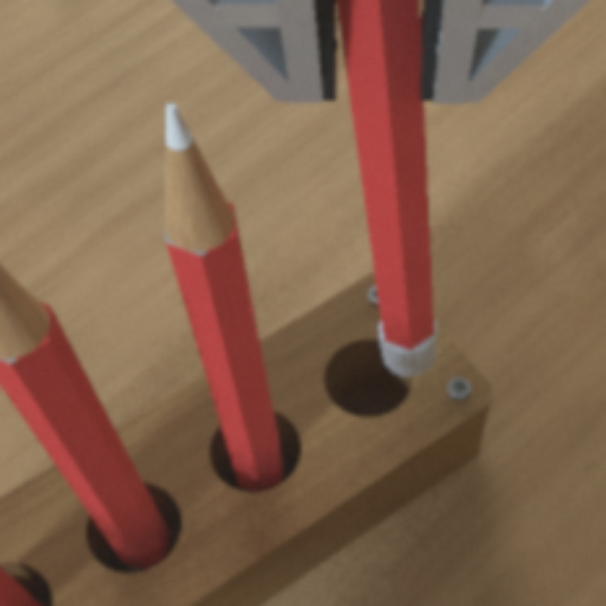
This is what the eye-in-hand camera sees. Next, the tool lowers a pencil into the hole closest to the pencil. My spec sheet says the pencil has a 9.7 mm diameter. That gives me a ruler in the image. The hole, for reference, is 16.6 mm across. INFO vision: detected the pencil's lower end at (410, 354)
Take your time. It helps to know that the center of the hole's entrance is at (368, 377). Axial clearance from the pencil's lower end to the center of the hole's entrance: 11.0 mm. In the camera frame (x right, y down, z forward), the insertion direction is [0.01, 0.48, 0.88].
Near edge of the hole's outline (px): (366, 417)
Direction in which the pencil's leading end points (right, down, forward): [0.08, 0.43, 0.90]
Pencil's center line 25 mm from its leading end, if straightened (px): (415, 274)
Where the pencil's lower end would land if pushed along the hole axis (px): (408, 383)
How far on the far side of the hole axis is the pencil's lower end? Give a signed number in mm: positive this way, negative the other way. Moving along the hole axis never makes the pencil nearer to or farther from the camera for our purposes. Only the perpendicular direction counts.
-0.9
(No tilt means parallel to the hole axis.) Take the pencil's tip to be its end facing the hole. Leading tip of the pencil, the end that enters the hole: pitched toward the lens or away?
Away
